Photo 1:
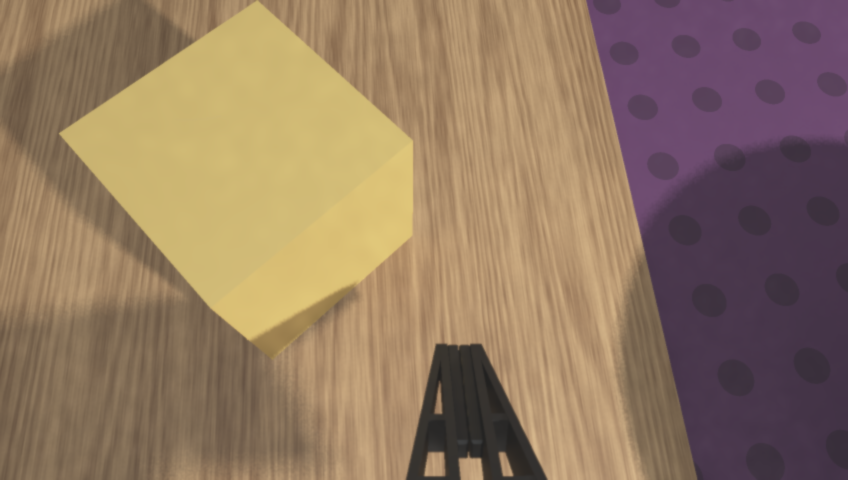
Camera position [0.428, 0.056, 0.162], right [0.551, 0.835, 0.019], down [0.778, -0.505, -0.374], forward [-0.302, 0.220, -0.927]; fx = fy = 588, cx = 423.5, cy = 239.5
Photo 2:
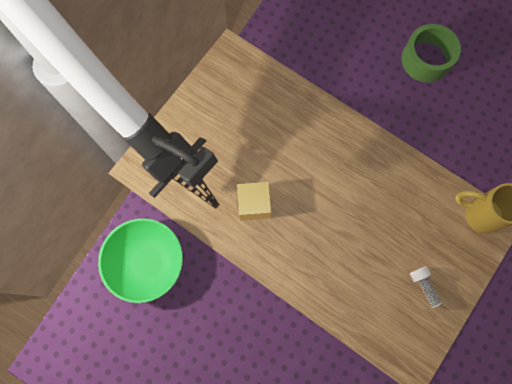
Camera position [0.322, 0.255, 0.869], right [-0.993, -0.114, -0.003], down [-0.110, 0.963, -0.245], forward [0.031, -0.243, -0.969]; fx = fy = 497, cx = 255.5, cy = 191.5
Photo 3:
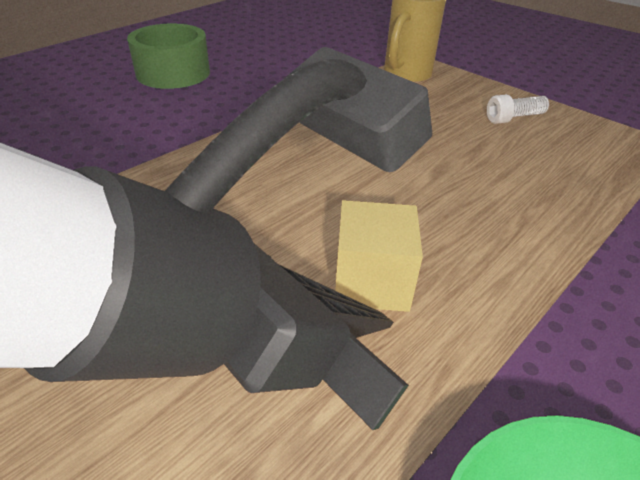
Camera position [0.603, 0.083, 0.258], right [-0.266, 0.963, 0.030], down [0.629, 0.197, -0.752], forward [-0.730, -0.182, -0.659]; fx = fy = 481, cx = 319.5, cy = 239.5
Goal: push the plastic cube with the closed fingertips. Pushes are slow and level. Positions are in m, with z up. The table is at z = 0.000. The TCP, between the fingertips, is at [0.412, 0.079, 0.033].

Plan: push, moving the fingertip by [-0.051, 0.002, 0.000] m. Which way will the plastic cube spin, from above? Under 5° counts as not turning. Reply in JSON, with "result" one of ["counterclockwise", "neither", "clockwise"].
{"result": "counterclockwise"}
